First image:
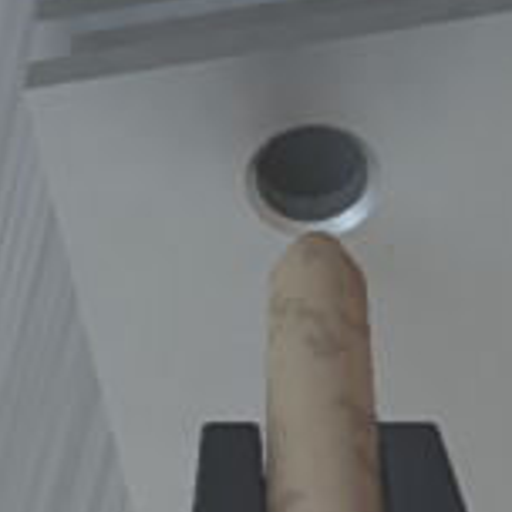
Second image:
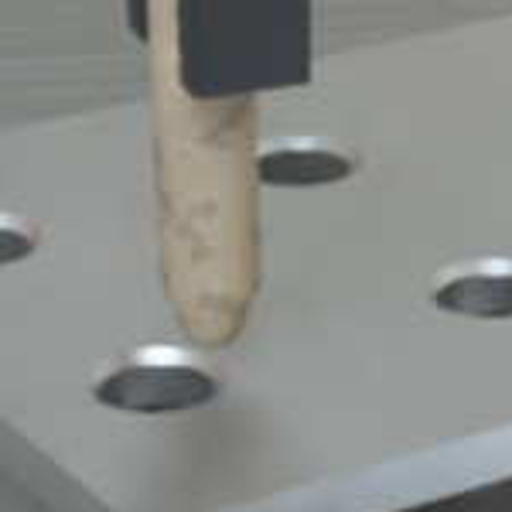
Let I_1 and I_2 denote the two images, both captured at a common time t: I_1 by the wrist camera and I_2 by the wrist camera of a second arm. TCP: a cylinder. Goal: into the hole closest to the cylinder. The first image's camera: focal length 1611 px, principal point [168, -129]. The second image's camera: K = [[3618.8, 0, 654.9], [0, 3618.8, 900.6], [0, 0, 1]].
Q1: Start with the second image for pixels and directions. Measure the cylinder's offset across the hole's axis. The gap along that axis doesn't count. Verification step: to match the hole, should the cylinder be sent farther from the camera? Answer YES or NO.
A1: NO
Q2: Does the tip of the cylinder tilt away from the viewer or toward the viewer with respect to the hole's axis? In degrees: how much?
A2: 4° away
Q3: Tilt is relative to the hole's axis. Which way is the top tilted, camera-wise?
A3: Toward the camera.
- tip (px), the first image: [316, 252]
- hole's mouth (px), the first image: [313, 181]
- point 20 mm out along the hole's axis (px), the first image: [332, 318]
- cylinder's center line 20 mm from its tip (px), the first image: [320, 398]
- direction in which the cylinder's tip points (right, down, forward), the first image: [0.07, -0.39, 0.92]
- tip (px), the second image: [212, 333]
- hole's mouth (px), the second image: [156, 379]
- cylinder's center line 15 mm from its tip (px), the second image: [207, 182]
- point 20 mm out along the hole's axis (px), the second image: [143, 172]
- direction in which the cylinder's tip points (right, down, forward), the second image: [-0.04, 0.79, 0.61]
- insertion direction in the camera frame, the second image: [-0.02, 0.83, 0.56]
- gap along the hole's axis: 3 mm
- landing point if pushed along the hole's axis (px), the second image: [214, 368]
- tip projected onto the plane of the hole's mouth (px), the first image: [313, 230]
